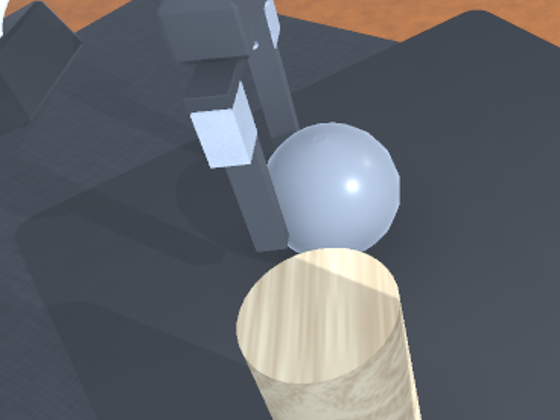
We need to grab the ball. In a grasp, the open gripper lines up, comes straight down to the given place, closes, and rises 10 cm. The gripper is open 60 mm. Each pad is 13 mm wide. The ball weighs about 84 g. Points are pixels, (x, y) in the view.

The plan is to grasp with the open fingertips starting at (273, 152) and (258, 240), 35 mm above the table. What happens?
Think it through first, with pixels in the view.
Way in: clear.
The fingers overlap it by 19 mm from their tips.
They meet a corner or a slope.
That's too steep for friction to hold.
Answer: It slips out as the fingers close.
